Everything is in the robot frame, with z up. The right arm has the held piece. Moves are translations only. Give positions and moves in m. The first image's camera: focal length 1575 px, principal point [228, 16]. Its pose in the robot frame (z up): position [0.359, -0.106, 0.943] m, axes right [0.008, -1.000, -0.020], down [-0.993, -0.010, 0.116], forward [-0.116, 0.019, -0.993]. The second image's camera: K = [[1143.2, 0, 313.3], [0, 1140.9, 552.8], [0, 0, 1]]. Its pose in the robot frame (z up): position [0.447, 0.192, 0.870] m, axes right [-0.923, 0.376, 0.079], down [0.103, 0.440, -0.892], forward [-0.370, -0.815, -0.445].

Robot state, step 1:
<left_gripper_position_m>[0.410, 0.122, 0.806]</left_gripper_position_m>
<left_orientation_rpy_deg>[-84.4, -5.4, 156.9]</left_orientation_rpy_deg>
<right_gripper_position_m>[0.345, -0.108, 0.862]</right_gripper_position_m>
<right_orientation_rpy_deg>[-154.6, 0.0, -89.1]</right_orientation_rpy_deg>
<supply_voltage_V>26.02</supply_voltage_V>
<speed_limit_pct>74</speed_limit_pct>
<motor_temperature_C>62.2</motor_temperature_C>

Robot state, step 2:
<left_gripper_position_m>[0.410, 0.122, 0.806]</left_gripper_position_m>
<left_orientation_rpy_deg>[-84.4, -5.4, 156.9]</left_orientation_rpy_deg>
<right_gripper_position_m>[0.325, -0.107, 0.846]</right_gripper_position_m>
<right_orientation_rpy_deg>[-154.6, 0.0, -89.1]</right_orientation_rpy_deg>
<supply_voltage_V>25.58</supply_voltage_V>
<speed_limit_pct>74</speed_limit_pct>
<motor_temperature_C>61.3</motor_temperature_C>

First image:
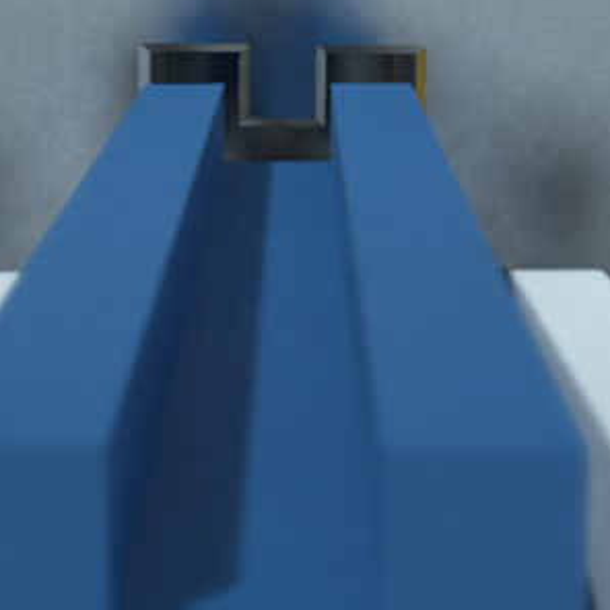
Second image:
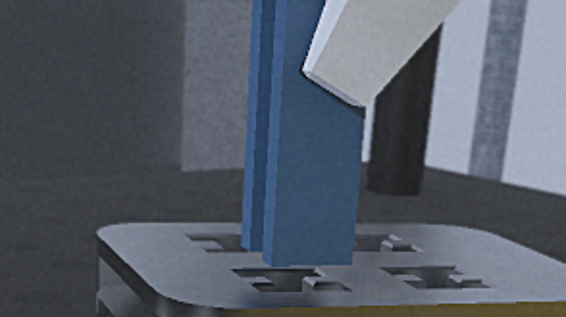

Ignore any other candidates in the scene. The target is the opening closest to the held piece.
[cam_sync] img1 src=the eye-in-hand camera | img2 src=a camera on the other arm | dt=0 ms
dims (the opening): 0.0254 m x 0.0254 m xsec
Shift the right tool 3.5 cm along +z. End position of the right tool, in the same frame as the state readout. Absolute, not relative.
[0.325, -0.107, 0.881]

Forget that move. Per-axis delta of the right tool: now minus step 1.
[-0.020, 0.001, -0.016]

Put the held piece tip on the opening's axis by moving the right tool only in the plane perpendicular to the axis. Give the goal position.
[0.326, -0.107, 0.846]
